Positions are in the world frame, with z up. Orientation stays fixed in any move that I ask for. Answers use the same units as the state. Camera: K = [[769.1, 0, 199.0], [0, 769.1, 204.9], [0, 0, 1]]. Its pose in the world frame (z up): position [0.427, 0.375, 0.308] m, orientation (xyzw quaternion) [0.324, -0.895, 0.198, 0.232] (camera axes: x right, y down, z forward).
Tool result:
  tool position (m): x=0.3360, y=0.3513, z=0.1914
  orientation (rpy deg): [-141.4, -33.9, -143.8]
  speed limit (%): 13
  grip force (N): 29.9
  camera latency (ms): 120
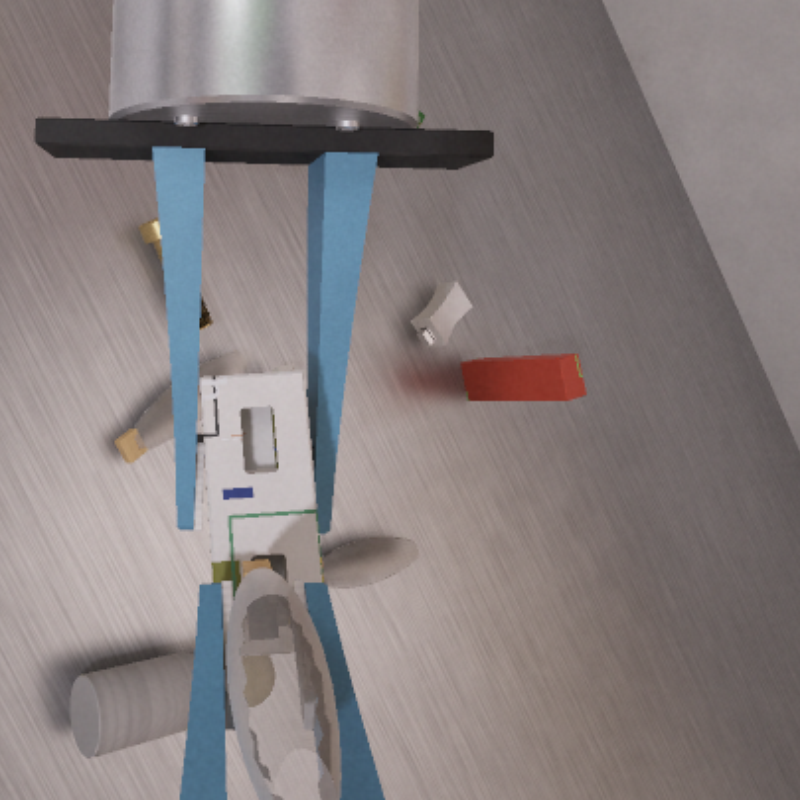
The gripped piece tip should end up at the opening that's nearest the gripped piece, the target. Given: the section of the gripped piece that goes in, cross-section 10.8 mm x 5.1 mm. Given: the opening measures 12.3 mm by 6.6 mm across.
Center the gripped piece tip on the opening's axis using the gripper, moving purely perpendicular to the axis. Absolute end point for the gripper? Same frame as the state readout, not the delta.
x=0.3344, y=0.3501, z=0.1927
